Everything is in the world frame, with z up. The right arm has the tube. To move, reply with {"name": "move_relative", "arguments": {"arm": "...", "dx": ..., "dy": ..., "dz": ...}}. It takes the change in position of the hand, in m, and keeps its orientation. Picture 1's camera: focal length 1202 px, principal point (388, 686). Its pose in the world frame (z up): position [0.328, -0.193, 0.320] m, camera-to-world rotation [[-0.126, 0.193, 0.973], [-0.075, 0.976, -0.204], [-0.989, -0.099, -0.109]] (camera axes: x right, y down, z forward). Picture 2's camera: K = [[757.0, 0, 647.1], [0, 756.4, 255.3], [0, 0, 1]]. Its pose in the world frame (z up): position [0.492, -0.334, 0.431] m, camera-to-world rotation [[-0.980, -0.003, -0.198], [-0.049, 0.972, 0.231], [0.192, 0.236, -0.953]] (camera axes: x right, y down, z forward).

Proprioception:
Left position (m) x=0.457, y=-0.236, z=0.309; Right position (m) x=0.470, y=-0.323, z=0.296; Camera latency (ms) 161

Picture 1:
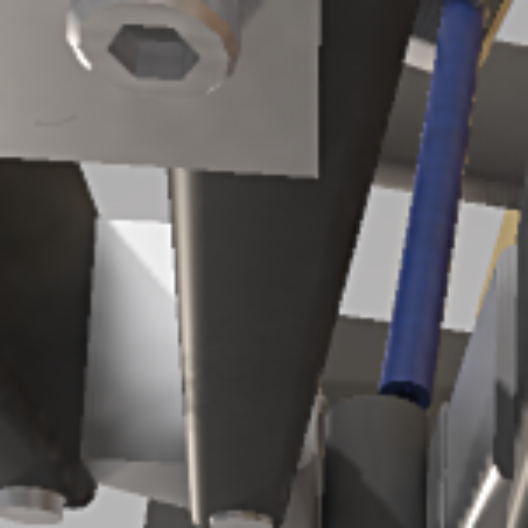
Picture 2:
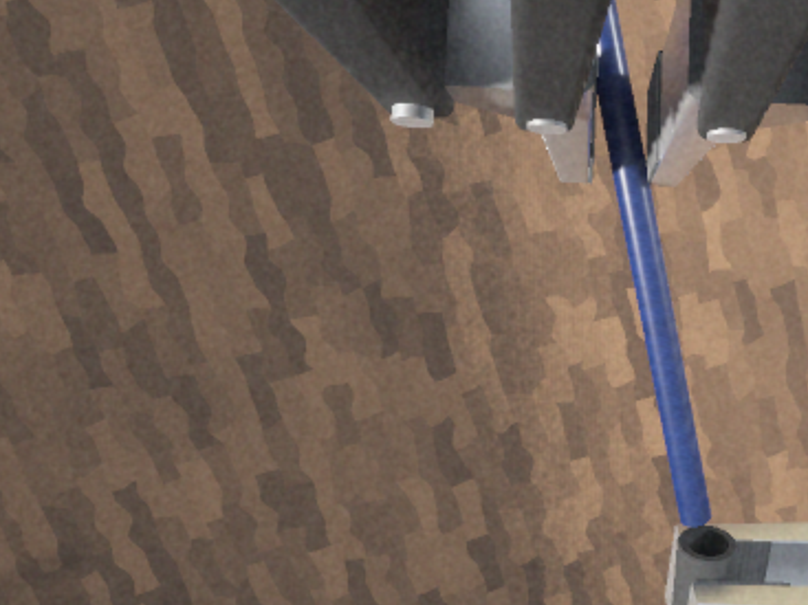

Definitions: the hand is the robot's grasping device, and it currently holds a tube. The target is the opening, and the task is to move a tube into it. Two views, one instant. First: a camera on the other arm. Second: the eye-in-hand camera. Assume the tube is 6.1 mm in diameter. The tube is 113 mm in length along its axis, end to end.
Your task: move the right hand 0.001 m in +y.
{"name": "move_relative", "arguments": {"arm": "right", "dx": 0.000, "dy": 0.001, "dz": 0.000}}
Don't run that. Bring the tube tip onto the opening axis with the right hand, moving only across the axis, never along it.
{"name": "move_relative", "arguments": {"arm": "right", "dx": -0.002, "dy": 0.000, "dz": 0.003}}
